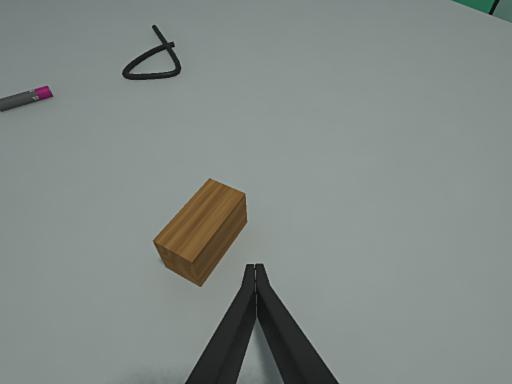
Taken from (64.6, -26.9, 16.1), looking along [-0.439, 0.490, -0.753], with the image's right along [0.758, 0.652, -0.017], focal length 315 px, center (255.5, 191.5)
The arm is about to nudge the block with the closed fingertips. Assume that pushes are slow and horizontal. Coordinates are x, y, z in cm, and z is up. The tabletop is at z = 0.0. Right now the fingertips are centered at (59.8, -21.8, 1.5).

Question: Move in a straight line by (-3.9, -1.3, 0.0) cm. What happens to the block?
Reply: It slides, and turns clockwise by about 35° (seen from above).

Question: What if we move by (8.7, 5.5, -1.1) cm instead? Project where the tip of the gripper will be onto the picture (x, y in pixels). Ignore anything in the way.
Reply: (466, 316)
